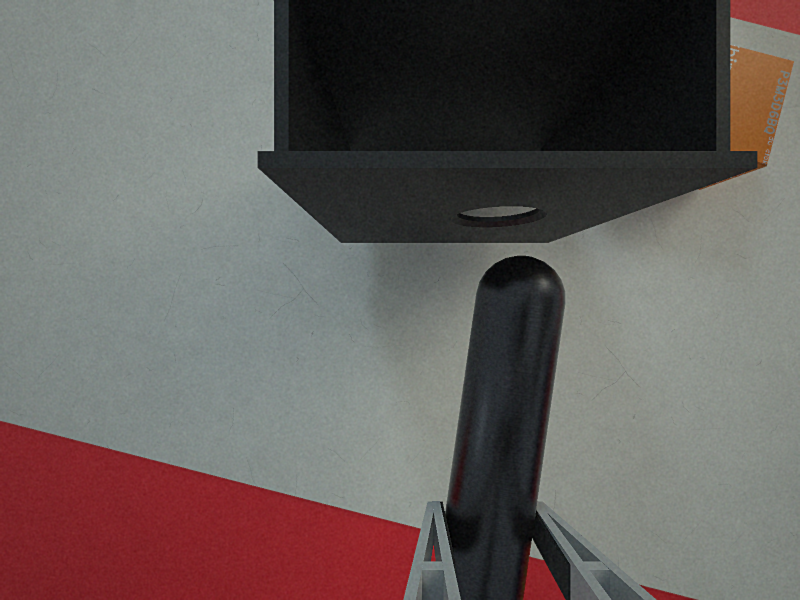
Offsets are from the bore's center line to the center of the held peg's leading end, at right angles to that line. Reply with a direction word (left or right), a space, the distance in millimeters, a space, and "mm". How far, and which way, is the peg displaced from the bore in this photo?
right 8.2 mm

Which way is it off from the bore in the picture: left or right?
Right

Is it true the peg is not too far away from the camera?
Yes

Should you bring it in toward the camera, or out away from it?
Out away from it

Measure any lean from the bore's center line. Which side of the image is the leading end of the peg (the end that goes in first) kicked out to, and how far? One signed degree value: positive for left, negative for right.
-8°

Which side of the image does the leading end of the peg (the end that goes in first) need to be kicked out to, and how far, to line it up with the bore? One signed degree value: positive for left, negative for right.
8°

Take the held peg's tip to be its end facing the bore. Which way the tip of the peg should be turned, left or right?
It should be turned to the left.
